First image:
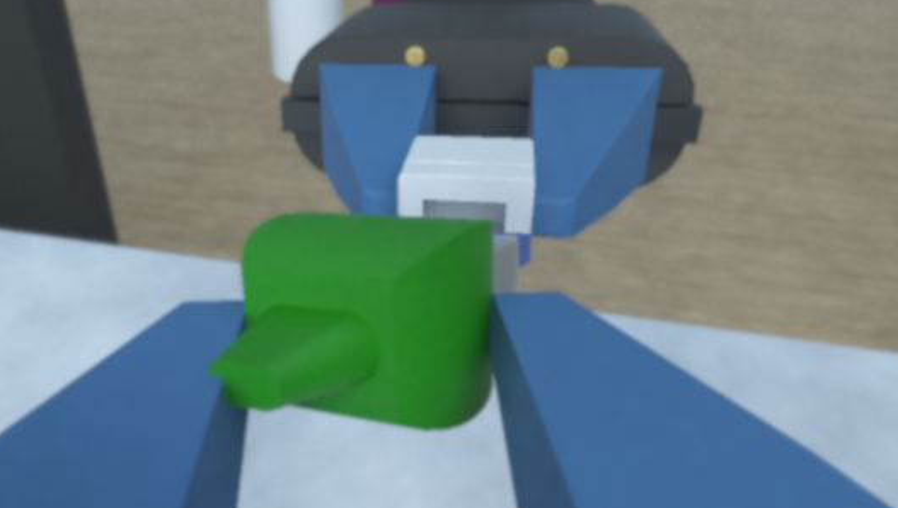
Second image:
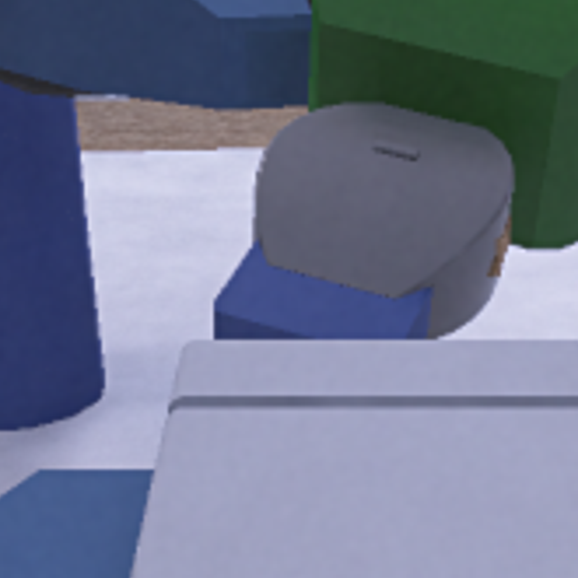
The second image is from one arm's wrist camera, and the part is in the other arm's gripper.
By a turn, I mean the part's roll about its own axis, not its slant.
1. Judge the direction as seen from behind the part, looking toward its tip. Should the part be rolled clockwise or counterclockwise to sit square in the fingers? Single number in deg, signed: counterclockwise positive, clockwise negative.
-1.3
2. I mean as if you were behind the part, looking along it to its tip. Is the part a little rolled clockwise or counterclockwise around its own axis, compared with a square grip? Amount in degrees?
1.3° counterclockwise
